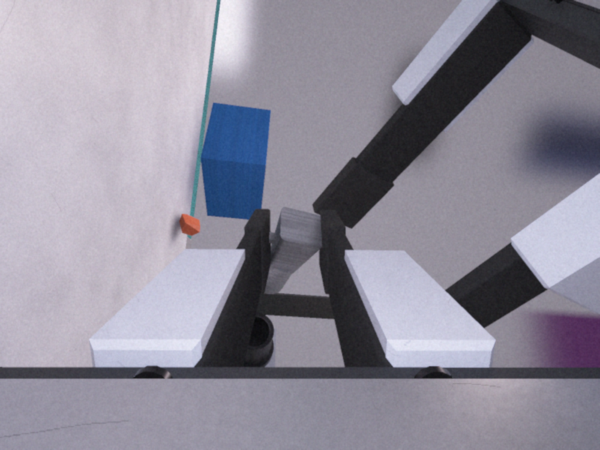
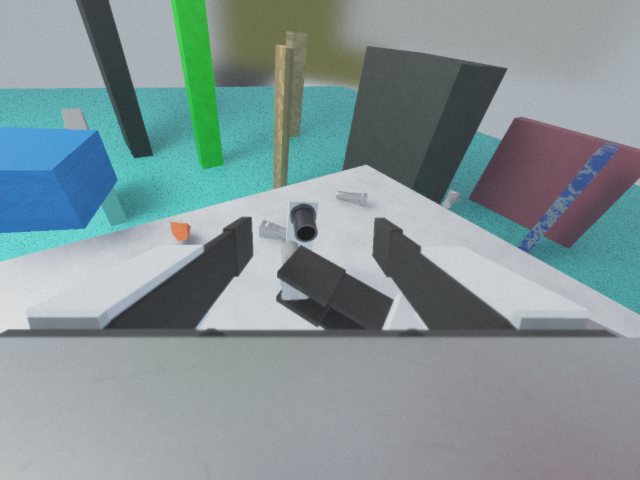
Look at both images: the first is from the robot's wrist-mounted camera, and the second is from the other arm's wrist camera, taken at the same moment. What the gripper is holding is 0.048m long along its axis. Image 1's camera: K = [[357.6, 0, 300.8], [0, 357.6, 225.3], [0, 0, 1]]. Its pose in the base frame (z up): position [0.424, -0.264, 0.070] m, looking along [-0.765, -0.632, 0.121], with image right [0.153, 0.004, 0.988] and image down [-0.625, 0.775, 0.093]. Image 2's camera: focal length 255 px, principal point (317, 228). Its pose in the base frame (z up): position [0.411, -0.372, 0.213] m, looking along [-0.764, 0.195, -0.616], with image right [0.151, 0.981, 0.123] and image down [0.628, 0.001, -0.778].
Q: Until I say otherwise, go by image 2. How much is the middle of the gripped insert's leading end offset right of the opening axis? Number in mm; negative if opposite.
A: -14.7

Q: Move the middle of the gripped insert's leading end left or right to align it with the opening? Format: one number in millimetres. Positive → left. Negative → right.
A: -14.7

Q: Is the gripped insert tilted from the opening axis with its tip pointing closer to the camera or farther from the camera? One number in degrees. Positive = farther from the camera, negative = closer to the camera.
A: 11

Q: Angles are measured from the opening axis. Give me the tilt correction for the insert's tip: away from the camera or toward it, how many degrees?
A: Toward the camera, 11°

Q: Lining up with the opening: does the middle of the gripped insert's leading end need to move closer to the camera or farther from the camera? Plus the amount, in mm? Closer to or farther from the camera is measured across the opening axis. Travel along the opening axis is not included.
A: Farther, 7.4 mm

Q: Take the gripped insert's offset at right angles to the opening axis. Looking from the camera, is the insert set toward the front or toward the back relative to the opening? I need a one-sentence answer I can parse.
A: It is set toward the front.
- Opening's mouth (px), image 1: (254, 330)
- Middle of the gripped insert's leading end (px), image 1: (268, 283)
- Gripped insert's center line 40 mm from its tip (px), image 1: (295, 238)
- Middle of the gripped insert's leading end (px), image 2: (290, 246)
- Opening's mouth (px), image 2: (306, 233)
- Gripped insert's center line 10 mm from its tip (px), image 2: (291, 253)
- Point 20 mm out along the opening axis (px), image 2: (309, 249)
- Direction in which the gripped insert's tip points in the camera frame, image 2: [-0.17, -0.46, 0.87]
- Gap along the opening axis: 21.5 mm
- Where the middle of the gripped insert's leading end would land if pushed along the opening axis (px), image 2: (288, 229)
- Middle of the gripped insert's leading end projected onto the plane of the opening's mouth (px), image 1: (265, 303)
